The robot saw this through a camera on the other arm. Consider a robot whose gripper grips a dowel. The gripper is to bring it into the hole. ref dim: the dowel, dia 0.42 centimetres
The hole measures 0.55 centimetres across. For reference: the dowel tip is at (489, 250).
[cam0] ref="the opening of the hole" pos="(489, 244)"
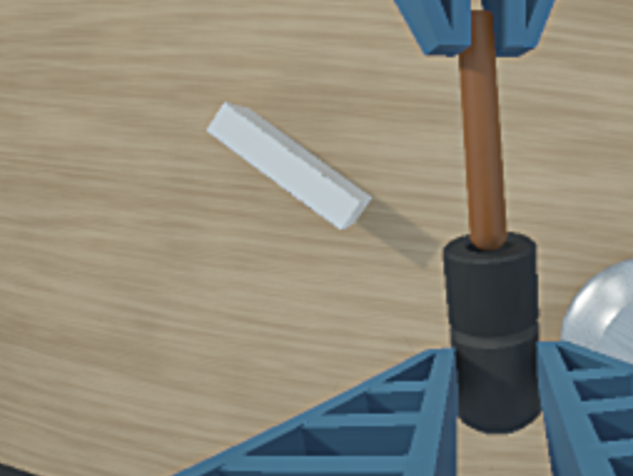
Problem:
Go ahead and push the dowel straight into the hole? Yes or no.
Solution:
No. Swing the dowel's rear end 14° closer to the camera, pivoting on its tip. Move the dowel 4.5 mm farther from the camera. Then slide it straight in.
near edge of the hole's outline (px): (489, 251)
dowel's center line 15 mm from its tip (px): (480, 116)
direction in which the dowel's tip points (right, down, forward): [0.06, 1.00, 0.00]
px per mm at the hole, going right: 8.5
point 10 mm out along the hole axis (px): (483, 161)
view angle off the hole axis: 72°
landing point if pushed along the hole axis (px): (489, 256)
